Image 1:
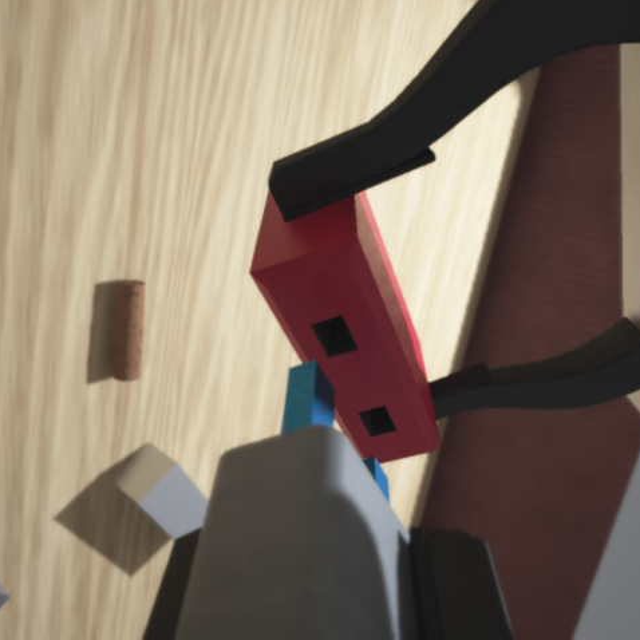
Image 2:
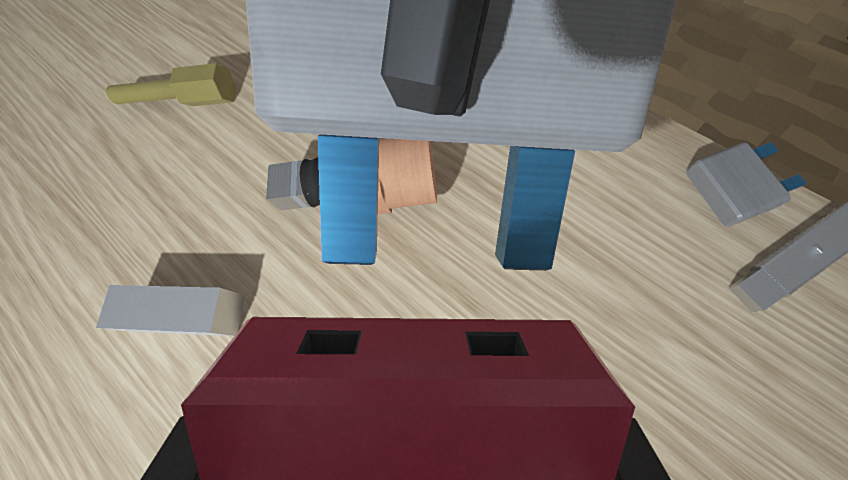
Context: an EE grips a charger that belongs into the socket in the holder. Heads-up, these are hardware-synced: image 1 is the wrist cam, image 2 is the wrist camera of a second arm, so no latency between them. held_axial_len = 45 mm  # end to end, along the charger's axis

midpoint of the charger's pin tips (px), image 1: (343, 426)
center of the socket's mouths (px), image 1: (358, 382)
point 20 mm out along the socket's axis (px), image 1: (363, 488)
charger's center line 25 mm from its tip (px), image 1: (343, 602)
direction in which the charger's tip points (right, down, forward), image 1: [-0.01, -0.60, 0.80]
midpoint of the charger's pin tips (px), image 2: (437, 262)
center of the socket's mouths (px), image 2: (413, 342)
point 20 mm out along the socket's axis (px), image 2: (416, 195)
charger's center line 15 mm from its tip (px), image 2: (447, 141)
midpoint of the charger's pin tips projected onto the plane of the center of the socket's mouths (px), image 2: (434, 334)
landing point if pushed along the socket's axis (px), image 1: (342, 374)
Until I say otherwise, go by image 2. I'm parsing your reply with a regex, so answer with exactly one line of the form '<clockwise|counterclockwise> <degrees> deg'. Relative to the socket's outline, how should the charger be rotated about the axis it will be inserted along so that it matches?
clockwise 3 deg
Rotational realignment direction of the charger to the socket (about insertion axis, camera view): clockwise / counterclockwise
clockwise
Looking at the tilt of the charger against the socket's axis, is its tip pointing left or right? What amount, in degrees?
left, 2°
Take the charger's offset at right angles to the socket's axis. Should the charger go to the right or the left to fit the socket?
It should go to the left.
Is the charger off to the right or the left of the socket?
It's off to the right.
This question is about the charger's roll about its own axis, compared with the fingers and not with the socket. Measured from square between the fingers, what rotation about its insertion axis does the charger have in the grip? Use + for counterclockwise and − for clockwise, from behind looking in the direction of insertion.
24°
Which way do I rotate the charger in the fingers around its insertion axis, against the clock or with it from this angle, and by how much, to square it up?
With the clock, 24°
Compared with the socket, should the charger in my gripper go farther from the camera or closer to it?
It should go closer to the camera.
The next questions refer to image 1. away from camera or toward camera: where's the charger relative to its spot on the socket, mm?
toward camera, 2.2 mm
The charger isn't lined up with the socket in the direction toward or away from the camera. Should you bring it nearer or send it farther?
Farther
